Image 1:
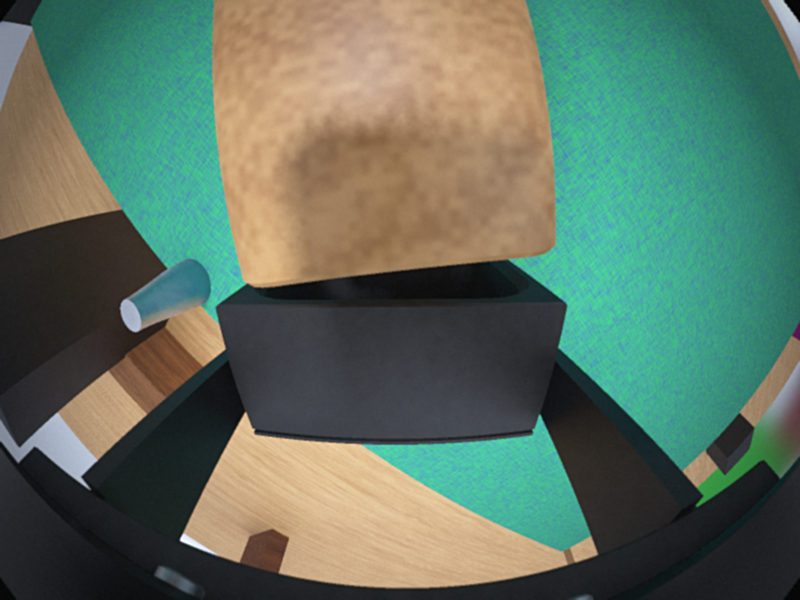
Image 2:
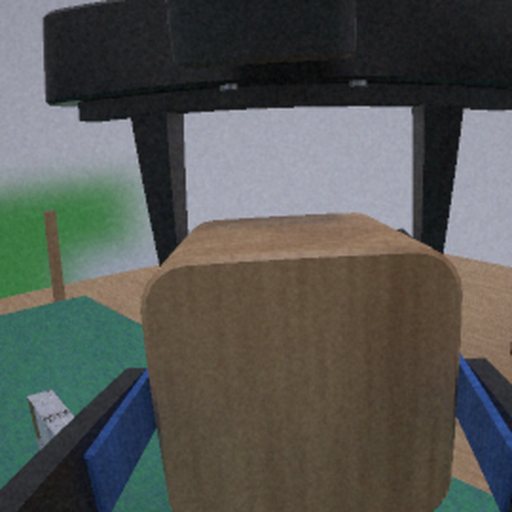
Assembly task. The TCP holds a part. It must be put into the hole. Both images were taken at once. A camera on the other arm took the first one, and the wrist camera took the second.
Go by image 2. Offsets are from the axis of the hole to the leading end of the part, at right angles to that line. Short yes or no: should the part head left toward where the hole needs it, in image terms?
No
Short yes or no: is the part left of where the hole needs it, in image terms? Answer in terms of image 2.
Yes
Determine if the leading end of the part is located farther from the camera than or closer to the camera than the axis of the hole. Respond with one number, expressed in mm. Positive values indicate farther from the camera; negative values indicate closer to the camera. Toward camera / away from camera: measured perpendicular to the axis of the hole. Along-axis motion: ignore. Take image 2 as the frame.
-17.7
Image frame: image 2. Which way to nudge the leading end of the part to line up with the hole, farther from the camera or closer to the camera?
farther
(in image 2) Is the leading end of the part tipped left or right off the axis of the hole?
left
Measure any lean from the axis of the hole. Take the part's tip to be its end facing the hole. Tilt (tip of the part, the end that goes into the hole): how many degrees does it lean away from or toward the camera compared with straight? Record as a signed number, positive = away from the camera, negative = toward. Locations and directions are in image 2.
2°
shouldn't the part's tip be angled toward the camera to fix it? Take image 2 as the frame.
yes
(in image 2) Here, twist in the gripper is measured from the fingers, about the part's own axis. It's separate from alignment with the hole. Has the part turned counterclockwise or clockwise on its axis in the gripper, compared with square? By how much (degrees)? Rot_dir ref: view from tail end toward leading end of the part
0°
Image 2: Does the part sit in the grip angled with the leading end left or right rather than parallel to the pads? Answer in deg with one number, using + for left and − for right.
6
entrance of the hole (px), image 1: (392, 259)
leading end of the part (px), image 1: (398, 238)
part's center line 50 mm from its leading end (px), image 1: (369, 12)
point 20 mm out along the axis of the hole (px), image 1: (391, 183)
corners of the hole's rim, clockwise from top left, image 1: (244, 296), (317, 243), (472, 241), (537, 294)
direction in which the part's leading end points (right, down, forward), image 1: [0.12, 0.92, 0.37]
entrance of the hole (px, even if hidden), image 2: (300, 369)
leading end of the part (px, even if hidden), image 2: (288, 313)
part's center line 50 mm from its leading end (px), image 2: (306, 393)
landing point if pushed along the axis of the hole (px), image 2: (290, 304)
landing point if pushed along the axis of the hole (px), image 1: (398, 279)
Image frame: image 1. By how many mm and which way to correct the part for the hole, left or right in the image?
1.4 mm left
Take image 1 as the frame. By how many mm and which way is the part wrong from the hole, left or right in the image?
1.4 mm right
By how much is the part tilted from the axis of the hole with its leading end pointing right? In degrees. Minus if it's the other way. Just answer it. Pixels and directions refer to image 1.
6
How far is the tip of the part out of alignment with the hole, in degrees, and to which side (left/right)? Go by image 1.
6 degrees, right
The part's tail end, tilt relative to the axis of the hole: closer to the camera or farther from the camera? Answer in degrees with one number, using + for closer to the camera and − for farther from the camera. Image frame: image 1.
1
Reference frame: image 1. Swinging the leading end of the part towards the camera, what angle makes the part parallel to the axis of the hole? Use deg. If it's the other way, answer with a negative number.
1
